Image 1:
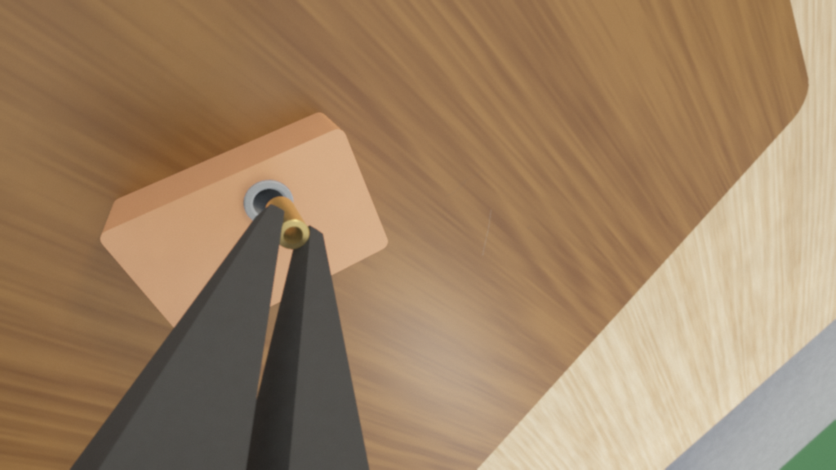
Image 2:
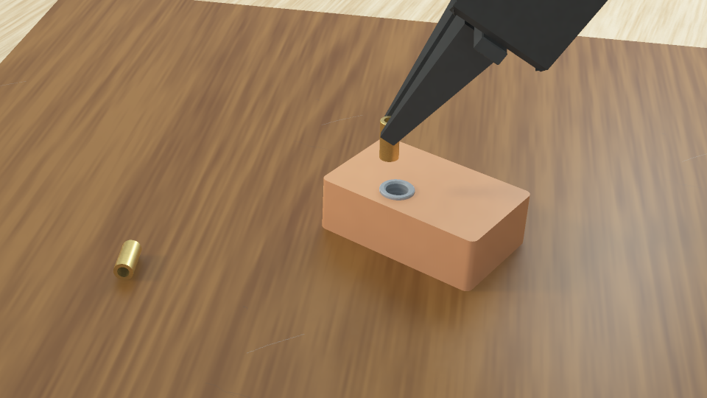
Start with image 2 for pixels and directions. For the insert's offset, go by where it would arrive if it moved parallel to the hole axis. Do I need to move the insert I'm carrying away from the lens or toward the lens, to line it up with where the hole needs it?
I need to move it away from the lens.
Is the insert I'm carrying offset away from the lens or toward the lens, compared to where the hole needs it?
It's offset toward the lens.
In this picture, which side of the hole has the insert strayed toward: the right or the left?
It has strayed toward the left.
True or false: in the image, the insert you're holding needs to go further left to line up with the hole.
False
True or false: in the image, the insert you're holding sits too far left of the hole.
True
